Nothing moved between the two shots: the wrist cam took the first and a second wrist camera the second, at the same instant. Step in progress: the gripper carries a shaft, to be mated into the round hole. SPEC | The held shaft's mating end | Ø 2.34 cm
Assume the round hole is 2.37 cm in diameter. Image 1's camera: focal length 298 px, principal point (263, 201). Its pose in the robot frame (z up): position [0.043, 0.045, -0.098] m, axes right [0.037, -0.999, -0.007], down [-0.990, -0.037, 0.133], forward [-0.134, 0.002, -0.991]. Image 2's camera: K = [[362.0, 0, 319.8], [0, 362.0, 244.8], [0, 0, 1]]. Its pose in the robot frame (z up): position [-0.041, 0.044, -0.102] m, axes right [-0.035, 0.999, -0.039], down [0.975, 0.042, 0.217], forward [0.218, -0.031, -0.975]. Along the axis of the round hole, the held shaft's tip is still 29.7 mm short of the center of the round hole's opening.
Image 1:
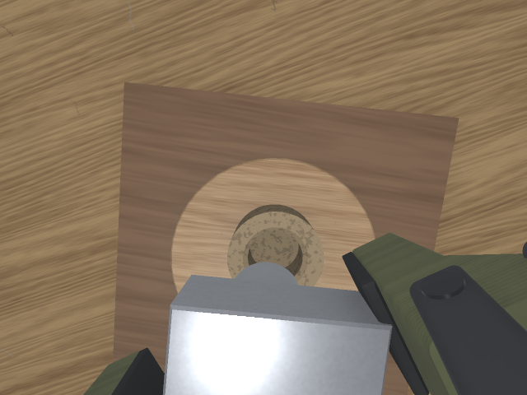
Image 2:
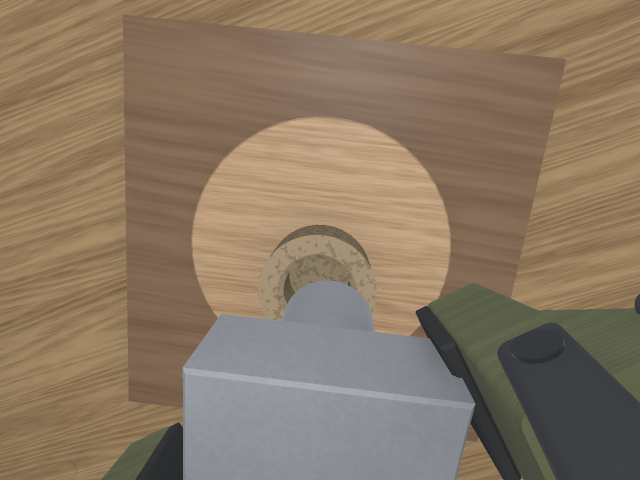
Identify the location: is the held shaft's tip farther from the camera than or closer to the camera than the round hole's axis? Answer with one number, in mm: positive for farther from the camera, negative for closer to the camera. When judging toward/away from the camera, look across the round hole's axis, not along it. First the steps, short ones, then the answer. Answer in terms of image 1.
Image 1: tip at (265, 297), round hole at (275, 259)
Image 2: tip at (327, 322), round hole at (316, 293)
Let g be the gap along the axis, d the offset away from image 1's camera, and s the offset to the right in image 1
s ≈ -4.4 mm
In image 1 it looks 11.8 mm out along the axis: 0.32 g + 0.95 d + 0.05 s = 11.8
In image 2 it looks 7.1 mm out along the axis: 0.35 g - 0.92 d + 0.17 s = 7.1
Solving: g = 29.5 mm, d = 2.7 mm
So: 2.7

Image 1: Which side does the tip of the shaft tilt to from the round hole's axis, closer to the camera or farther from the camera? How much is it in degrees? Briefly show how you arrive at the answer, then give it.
If it were straight, the shaft would be seen about 25° from end-on
It's seen about 22° from end-on
Its tail end leans 25 - 22 = 3° closer to the camera, so its tip points farther from the camera
So: 3 deg farther
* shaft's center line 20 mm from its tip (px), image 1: (266, 327)
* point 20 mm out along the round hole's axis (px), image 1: (277, 277)
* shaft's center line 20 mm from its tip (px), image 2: (324, 366)
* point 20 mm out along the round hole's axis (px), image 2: (313, 316)
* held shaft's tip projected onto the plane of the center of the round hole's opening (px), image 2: (329, 285)
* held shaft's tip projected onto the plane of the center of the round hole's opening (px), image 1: (265, 265)
